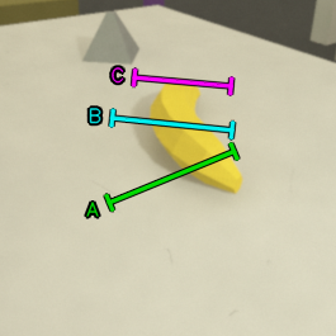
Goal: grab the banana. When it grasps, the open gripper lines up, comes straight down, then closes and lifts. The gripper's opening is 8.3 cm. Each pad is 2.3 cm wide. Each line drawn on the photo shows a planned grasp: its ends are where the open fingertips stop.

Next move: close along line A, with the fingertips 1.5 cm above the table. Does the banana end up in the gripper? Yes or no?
No
